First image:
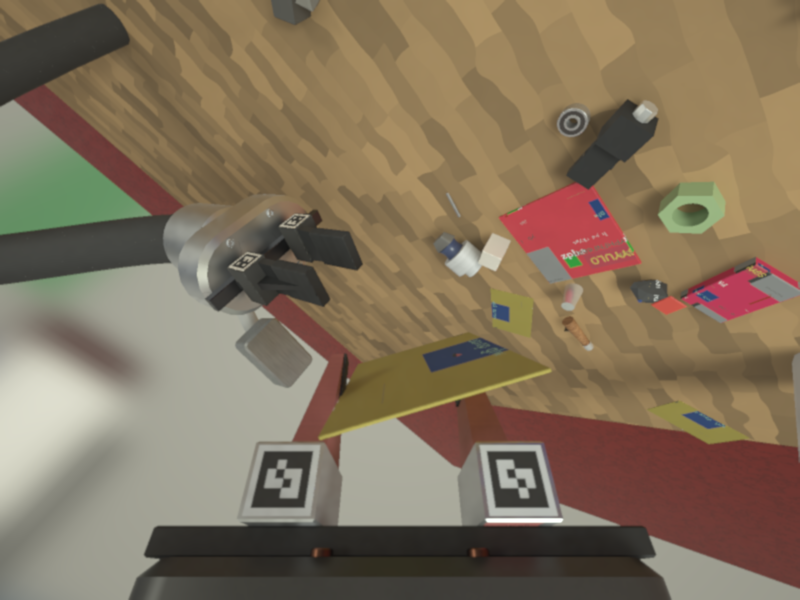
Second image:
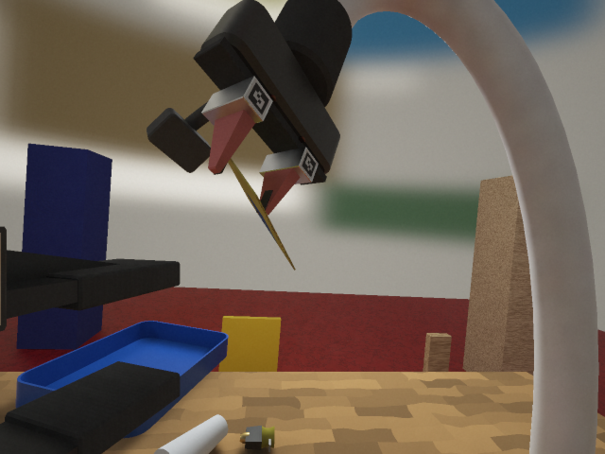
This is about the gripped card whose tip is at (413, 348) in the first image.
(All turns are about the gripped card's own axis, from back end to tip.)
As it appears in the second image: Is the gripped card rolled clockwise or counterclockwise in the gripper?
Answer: Clockwise

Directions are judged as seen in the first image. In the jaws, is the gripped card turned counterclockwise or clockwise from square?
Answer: Counterclockwise

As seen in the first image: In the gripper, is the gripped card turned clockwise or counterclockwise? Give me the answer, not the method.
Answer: Counterclockwise
